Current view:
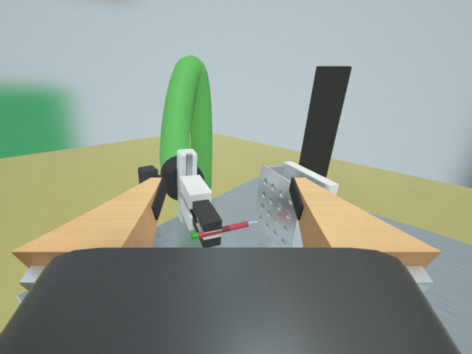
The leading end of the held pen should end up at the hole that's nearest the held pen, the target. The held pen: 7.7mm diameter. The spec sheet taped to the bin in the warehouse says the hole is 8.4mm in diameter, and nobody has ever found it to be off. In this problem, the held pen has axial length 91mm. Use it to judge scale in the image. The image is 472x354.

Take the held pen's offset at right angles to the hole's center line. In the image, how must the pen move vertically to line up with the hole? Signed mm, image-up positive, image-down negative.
+4.4 mm

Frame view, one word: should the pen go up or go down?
up

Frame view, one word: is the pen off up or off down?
down

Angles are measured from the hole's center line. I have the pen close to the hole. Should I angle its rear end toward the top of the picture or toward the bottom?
Top

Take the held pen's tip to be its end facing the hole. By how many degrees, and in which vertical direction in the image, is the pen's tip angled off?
2° up

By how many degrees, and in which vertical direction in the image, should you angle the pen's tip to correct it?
2° down
